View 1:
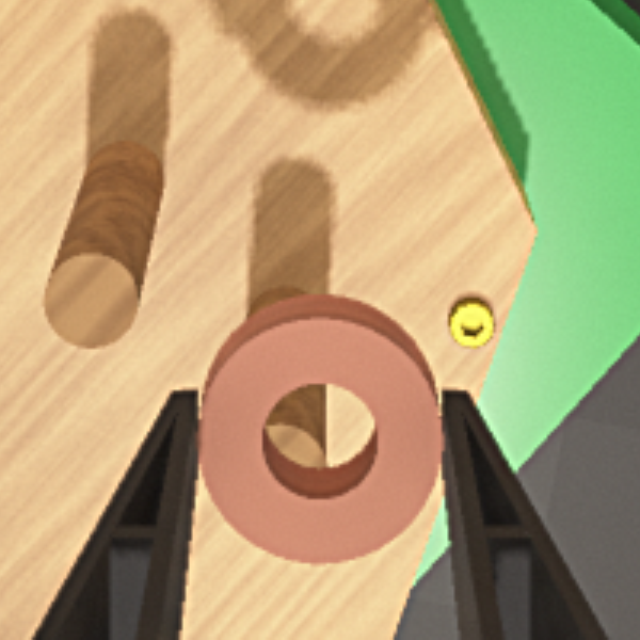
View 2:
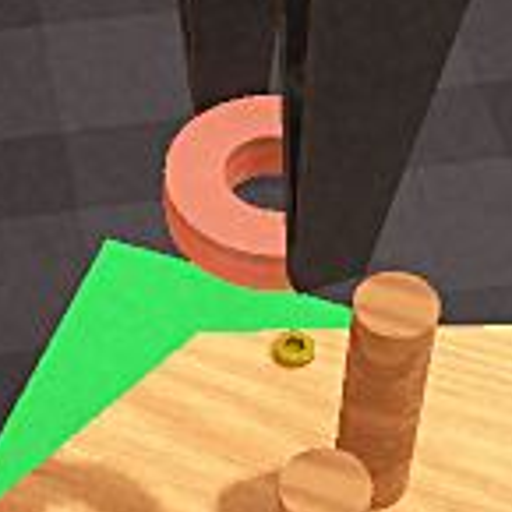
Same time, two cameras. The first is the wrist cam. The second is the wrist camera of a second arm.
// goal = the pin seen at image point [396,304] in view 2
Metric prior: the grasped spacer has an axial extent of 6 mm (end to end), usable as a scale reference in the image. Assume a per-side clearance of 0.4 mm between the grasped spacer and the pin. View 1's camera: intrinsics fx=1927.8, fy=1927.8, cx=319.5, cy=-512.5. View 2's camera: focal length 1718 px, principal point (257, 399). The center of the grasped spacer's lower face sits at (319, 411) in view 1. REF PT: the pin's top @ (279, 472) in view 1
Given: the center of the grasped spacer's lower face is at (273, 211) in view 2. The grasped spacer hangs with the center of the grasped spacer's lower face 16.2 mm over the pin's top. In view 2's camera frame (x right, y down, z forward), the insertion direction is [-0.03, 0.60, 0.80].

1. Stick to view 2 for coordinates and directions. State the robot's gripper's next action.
Shift the grasped spacer 14 mm to the right and 3 mm further from the camera. Then push it straight on.

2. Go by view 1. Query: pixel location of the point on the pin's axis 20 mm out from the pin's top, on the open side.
(275, 583)

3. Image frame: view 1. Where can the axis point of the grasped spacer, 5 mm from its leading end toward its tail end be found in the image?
(319, 438)

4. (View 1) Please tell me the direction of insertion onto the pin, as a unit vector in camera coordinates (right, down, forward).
[0.00, 0.00, 1.00]

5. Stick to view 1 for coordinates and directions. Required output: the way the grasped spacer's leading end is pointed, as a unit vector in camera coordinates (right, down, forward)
[0.00, 0.00, 1.00]

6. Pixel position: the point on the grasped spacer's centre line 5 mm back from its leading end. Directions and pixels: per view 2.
(276, 176)

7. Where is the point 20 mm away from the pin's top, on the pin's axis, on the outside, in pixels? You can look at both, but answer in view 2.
(416, 176)

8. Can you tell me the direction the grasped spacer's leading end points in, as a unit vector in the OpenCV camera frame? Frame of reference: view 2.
[-0.04, 0.60, 0.80]

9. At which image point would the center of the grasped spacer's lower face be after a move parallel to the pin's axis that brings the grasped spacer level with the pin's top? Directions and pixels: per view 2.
(267, 313)

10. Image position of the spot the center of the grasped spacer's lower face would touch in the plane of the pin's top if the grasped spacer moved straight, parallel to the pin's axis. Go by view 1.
(319, 335)

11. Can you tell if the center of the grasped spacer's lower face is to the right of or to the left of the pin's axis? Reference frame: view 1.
Right

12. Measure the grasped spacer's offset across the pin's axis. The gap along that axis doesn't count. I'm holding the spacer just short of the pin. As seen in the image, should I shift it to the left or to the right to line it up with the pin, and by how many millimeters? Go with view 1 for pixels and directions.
To the left, 4 mm
